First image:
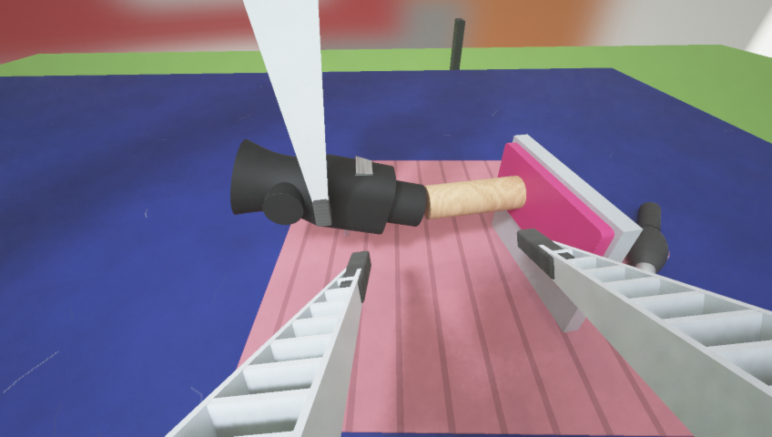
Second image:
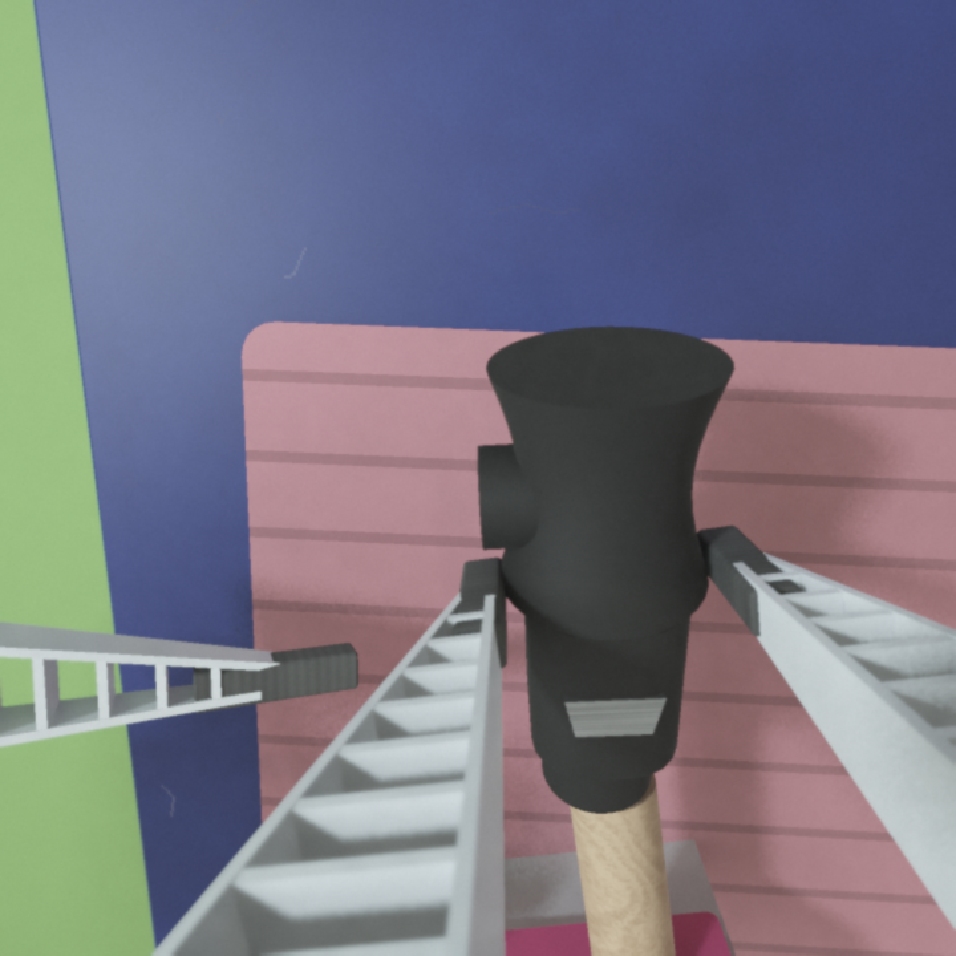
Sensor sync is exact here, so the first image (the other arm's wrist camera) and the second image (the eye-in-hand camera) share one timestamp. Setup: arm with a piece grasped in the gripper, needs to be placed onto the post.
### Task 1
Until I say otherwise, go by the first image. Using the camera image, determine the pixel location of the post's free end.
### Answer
(425, 202)
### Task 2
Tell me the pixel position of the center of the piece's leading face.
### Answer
(418, 205)
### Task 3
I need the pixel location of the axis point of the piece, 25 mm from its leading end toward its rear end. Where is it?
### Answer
(379, 199)
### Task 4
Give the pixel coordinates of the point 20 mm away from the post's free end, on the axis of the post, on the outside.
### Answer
(394, 206)
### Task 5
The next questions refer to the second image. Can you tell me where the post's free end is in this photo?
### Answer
(610, 781)
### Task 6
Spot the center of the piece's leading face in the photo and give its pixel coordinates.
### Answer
(595, 765)
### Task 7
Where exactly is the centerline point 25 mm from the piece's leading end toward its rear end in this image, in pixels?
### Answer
(597, 690)
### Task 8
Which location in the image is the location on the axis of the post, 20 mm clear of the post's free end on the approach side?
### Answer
(601, 709)
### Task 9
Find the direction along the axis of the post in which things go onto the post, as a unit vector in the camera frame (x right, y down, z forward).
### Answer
[0.15, 0.96, 0.23]
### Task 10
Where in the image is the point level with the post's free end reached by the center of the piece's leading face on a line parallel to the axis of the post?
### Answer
(598, 784)
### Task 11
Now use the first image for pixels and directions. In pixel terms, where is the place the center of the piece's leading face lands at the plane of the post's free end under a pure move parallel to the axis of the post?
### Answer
(427, 204)
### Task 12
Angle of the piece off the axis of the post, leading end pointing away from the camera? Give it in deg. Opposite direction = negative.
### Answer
5
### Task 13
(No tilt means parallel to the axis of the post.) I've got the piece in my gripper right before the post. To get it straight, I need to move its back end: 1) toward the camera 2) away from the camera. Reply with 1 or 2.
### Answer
2
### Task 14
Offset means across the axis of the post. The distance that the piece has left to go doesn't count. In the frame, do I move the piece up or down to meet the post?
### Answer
up
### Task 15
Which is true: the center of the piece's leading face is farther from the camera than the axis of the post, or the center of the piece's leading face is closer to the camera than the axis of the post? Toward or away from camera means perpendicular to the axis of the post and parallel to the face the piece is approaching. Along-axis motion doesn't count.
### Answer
Closer
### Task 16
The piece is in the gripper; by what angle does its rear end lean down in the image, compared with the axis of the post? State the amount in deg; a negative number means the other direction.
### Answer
-15
